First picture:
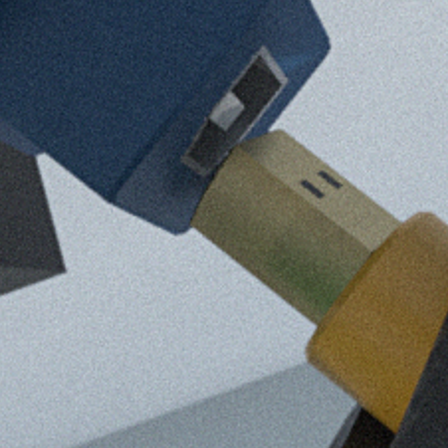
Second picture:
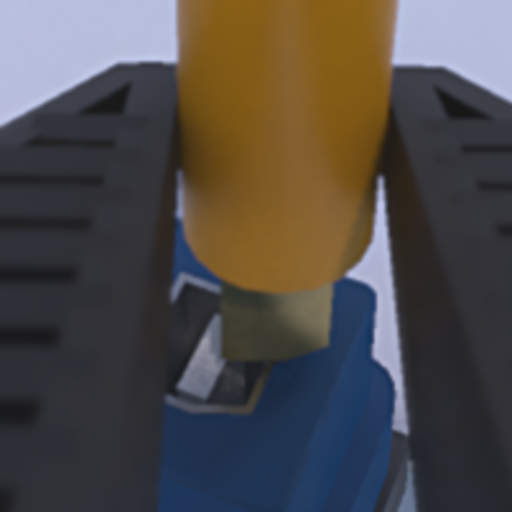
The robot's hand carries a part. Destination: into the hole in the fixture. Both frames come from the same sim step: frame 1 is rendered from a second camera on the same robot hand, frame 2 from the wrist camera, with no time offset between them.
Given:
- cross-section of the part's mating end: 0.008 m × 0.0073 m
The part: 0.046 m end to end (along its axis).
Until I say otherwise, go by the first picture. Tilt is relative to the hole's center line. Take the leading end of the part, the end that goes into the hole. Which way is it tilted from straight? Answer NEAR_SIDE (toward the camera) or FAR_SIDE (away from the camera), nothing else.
NEAR_SIDE
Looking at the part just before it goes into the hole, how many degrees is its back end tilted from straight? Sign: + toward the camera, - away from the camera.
-2°
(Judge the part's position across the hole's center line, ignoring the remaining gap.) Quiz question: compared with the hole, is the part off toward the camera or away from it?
Away from it
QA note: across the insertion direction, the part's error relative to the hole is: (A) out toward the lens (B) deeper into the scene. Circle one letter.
B
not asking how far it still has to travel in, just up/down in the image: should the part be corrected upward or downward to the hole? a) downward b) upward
b
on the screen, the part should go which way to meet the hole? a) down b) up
b
